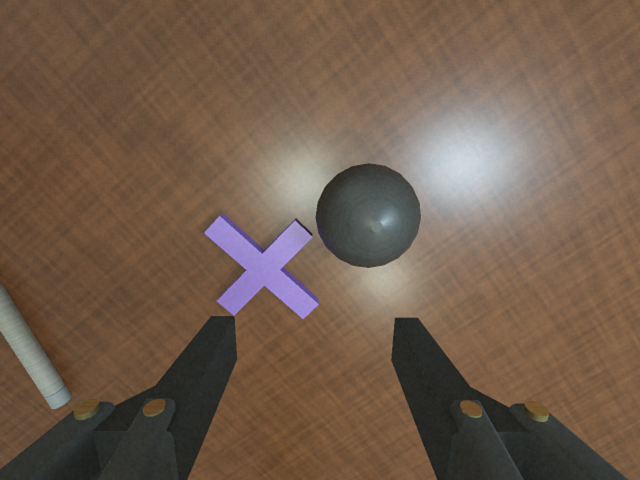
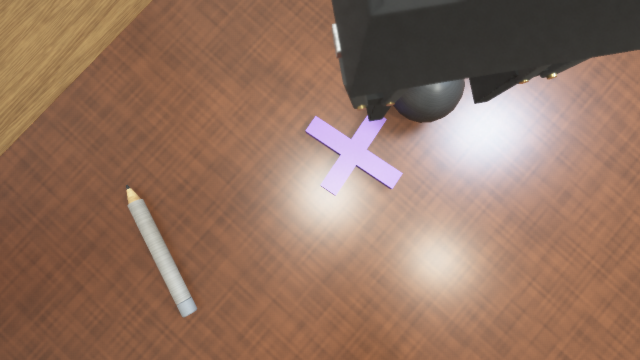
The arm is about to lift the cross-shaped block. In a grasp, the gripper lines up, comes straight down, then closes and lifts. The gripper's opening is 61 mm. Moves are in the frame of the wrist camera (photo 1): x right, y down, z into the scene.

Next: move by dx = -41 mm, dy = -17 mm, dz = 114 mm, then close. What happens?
It's held firmly, and lifts cleanly.

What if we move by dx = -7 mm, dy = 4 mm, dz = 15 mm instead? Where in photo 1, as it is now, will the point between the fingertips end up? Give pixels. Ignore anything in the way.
(299, 337)

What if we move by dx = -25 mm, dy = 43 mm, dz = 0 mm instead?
(250, 449)
